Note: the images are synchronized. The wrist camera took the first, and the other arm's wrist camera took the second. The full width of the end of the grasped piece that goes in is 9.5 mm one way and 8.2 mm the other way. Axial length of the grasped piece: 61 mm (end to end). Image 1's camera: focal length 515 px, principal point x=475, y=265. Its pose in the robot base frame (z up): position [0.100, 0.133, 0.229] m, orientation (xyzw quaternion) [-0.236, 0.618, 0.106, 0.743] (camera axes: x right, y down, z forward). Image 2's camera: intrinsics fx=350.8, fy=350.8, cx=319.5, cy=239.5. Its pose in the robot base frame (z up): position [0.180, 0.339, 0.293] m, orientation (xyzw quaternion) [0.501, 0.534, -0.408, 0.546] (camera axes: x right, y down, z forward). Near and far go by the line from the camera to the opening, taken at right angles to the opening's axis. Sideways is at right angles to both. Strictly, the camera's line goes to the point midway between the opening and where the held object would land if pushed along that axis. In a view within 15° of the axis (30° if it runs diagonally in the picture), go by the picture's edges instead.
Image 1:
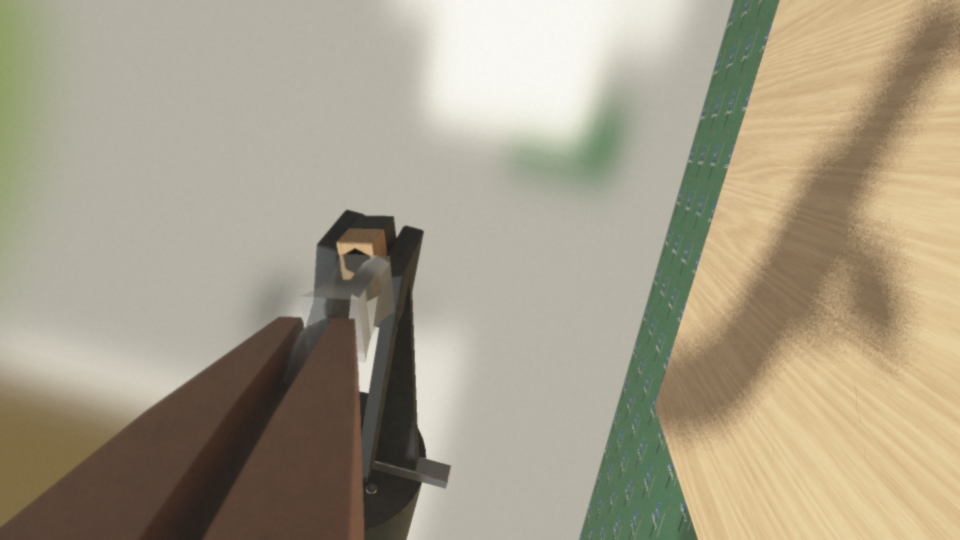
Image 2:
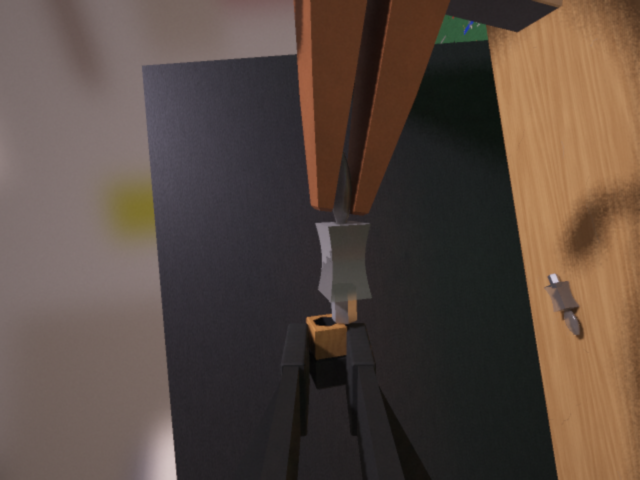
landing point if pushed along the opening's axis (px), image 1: x=378, y=268
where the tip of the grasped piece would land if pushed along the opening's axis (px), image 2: x=344, y=320
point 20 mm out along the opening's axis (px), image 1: x=332, y=294
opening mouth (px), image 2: x=325, y=321
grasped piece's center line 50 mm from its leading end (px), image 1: x=309, y=362
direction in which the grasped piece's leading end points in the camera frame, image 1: [0.14, -0.42, 0.90]
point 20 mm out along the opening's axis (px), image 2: x=324, y=269
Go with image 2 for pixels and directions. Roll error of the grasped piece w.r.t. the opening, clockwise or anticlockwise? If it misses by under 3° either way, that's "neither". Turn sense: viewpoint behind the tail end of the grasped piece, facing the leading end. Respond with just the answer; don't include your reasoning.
neither
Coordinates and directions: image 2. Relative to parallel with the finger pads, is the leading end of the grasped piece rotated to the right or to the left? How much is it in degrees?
right, 9°
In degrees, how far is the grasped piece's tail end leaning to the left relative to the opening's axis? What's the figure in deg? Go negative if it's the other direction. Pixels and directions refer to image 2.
1
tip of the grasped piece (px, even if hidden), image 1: x=378, y=268
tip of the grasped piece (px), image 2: x=344, y=319
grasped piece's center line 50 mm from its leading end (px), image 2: x=340, y=185
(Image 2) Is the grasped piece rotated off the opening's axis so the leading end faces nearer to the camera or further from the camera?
nearer
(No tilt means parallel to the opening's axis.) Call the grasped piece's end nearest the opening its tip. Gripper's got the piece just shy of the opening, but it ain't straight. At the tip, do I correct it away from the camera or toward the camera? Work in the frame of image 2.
Away
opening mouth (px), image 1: x=357, y=262
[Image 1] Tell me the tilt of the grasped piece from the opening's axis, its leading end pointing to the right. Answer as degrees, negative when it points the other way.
2
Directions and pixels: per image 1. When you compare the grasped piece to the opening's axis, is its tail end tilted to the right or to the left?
left
